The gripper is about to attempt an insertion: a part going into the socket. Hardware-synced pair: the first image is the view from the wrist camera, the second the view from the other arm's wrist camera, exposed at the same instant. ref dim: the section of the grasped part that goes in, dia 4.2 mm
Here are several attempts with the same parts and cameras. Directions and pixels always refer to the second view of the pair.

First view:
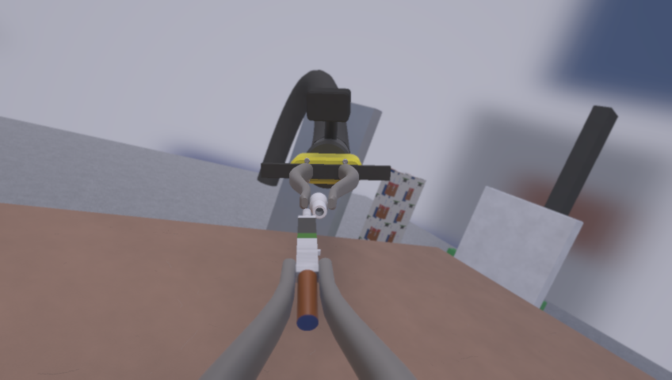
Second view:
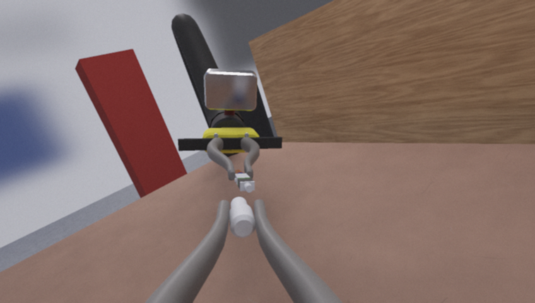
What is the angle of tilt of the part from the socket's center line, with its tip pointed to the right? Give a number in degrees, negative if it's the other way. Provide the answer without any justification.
3
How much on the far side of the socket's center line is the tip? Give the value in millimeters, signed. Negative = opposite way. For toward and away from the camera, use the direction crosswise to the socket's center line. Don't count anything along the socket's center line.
-2
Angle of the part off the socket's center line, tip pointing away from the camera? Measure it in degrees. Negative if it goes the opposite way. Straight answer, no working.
-11
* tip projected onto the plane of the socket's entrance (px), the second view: [252, 197]

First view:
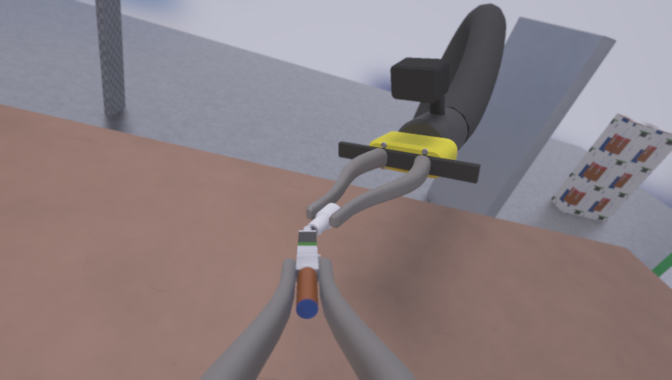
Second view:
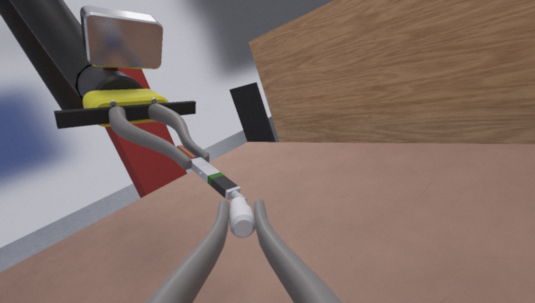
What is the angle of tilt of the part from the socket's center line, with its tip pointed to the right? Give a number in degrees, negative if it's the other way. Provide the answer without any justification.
28
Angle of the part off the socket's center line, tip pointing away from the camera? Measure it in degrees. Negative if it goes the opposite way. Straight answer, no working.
20
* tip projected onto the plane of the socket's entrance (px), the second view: [244, 203]

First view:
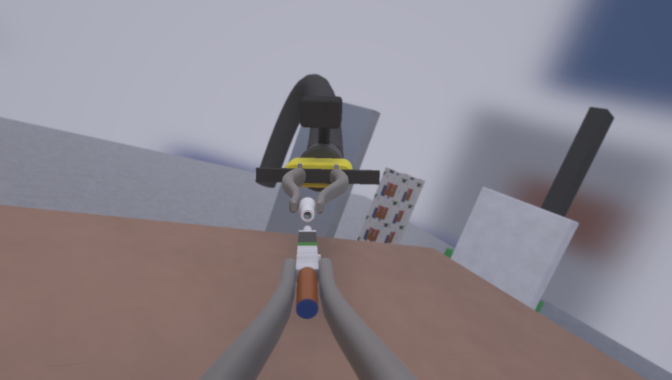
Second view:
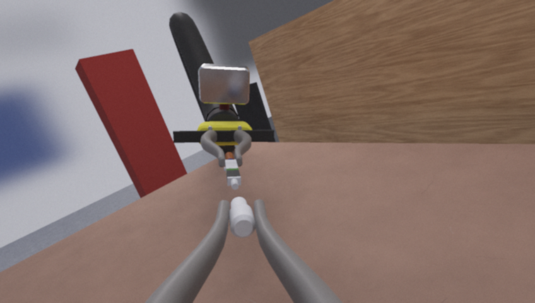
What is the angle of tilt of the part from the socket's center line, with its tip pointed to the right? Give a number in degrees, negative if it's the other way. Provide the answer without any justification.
0
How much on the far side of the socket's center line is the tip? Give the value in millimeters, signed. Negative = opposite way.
0
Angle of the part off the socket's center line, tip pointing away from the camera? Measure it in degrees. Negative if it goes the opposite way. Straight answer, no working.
0
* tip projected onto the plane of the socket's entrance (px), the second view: [238, 204]

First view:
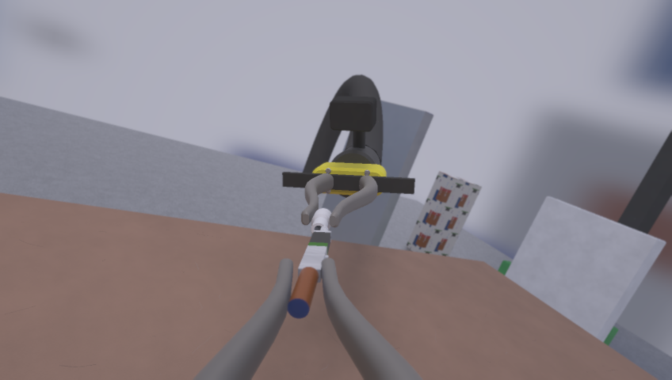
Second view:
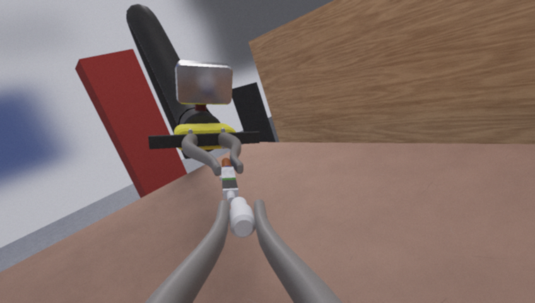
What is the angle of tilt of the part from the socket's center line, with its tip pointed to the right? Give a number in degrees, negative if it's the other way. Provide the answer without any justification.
0
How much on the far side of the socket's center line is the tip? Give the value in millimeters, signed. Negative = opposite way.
-1
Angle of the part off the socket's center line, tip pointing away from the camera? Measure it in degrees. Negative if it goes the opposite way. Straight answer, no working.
0
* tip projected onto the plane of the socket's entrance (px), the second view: [231, 202]

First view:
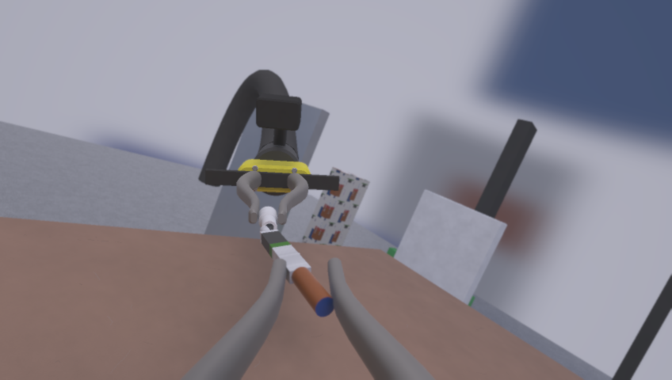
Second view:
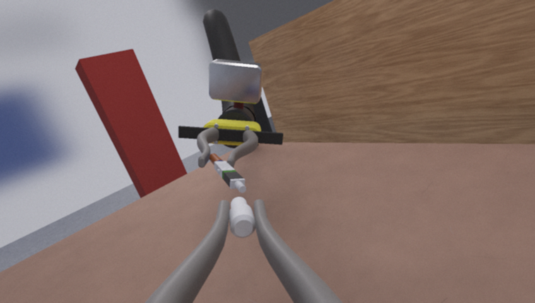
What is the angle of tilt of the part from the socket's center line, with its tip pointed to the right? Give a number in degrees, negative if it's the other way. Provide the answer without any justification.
13
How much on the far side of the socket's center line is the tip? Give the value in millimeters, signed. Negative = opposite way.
-2
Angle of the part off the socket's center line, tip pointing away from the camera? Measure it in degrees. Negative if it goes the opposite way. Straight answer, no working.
3
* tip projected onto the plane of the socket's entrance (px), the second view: [245, 198]

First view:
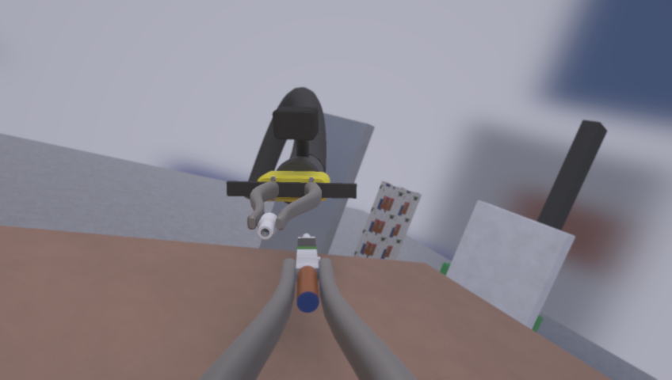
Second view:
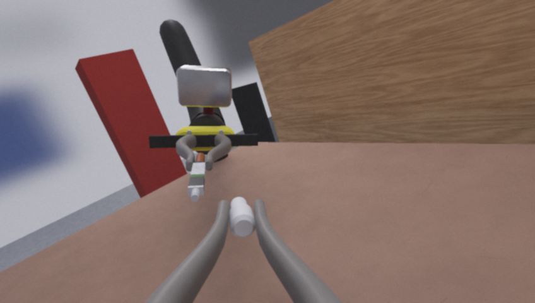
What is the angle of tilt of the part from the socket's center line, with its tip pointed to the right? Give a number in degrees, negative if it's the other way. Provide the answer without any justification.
0
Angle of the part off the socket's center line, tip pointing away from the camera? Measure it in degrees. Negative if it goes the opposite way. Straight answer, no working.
3
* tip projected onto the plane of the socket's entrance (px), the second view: [193, 206]
